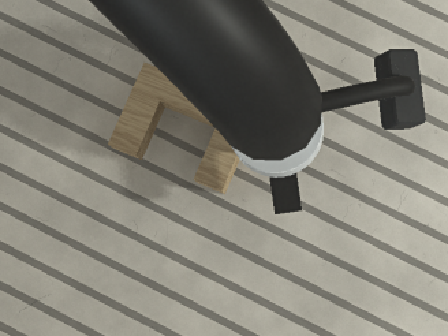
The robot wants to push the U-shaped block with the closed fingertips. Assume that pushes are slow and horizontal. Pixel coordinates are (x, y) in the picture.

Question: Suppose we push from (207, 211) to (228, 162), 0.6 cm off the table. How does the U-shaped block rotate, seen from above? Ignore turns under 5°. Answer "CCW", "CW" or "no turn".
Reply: CCW
